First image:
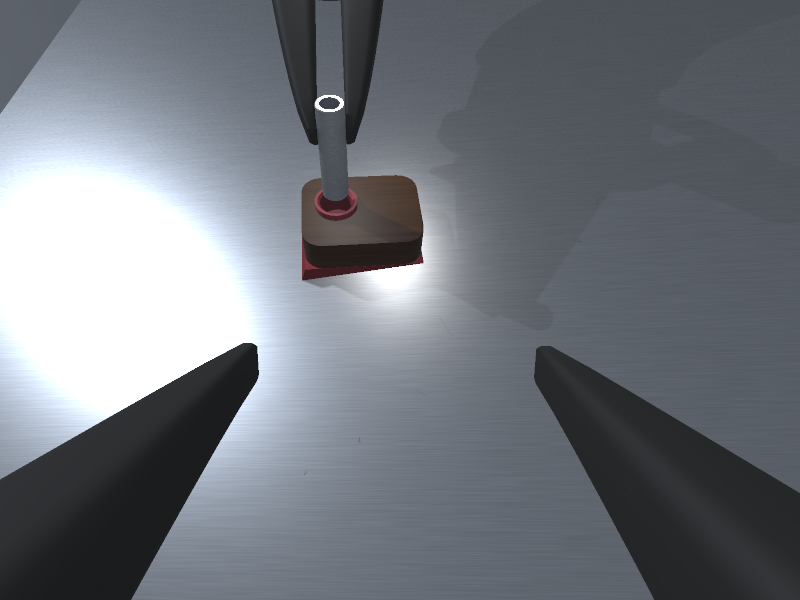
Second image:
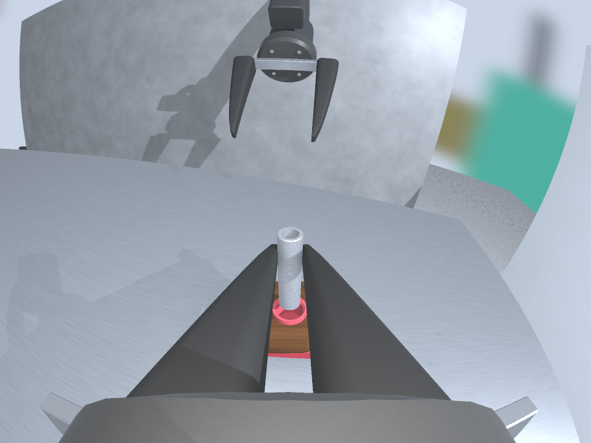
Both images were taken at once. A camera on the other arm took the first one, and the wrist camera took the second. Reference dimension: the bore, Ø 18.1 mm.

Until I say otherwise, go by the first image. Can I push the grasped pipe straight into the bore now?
Yes. It's lined up and straight, so push it straight in.
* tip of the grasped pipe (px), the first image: (335, 191)
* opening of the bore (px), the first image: (336, 200)
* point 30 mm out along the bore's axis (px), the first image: (333, 157)
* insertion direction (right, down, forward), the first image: [-0.04, 0.58, 0.81]
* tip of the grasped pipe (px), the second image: (289, 302)
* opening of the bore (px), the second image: (289, 307)
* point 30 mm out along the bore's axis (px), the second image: (290, 276)
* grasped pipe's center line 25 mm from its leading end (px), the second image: (289, 275)
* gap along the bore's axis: 0.62 cm
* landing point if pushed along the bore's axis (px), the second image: (289, 307)
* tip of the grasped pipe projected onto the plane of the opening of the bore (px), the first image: (336, 200)
